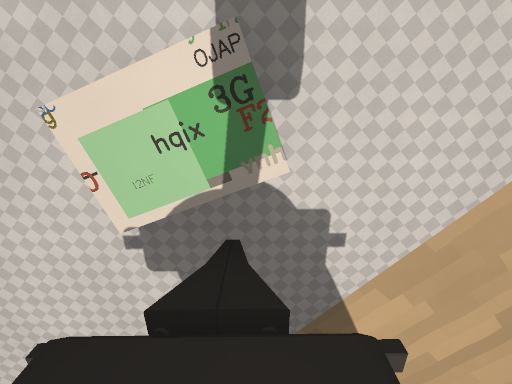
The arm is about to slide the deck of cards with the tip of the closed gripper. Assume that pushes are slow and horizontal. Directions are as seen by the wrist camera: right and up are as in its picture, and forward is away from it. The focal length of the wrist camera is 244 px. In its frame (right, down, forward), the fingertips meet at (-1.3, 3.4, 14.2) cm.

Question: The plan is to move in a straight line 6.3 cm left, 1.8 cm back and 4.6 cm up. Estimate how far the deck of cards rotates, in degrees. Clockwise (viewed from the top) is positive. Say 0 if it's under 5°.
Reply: 38

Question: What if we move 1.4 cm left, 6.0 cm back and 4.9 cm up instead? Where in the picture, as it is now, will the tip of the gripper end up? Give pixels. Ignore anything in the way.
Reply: (174, 147)

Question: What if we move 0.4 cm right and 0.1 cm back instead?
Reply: (240, 251)

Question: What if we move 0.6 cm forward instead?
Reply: (234, 248)

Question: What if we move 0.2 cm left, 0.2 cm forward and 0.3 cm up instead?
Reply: (230, 244)

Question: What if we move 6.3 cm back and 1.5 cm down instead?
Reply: (215, 343)
